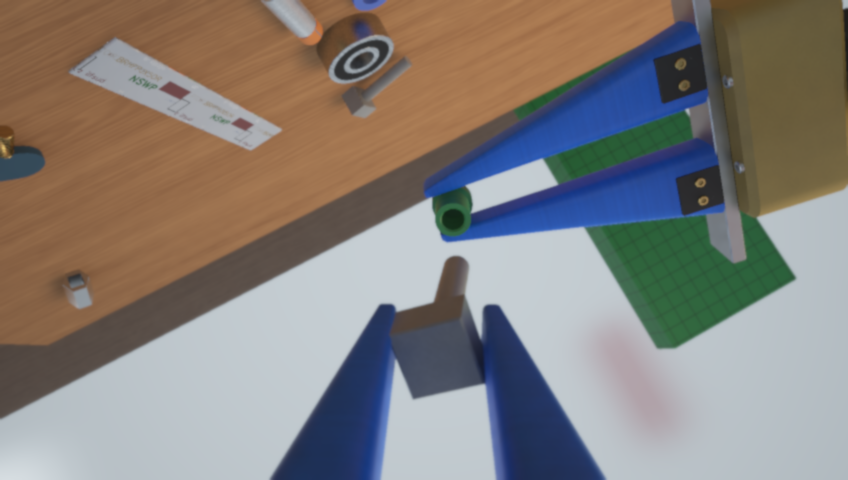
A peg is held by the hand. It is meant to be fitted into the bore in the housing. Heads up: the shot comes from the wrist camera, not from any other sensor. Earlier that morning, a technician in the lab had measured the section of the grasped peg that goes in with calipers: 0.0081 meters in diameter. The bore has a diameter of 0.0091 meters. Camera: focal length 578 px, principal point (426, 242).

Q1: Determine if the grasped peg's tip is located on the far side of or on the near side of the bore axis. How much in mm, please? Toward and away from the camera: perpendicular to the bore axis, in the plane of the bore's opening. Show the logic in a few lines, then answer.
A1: Tip at (456, 267), bore at (453, 220)
Gap along the axis ≈ 52.5 mm
Pushed straight in, it lands at (453, 205)
Its miss has a component of 14.9 px to the near side
Scale that way ≈ 2.36 px/mm
Offset = 14.9 / 2.36 = 6.3 mm
Final answer: near side, 6.3 mm

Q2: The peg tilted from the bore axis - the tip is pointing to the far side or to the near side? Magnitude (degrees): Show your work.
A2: If it were straight, the peg would be seen about 28° from end-on
It's seen about 23° from end-on
Its tail end leans 28 - 23 = 5° to the near side, so its tip points to the far side
Final answer: far side, 5 degrees

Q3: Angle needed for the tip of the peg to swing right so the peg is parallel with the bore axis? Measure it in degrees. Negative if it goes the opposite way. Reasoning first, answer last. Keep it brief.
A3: Tip at (456, 267)
50 mm back along its center line: (438, 350)
If it were straight, that would be at (461, 368)
The difference has a component of 22.3 px left
At about 4.37 px/mm, that's 22.3 / 4.37 = 5.1 mm
Its tail end leans asin(5.1 / 50) = 6° that way, so its tip points right
Final answer: -6

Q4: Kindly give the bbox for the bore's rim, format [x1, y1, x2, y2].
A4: [441, 209, 464, 230]

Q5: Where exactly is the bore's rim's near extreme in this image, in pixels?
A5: (452, 209)

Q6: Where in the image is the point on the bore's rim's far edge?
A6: (453, 230)

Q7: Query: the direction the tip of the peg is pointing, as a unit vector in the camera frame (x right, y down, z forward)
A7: [0.13, -0.33, 0.93]
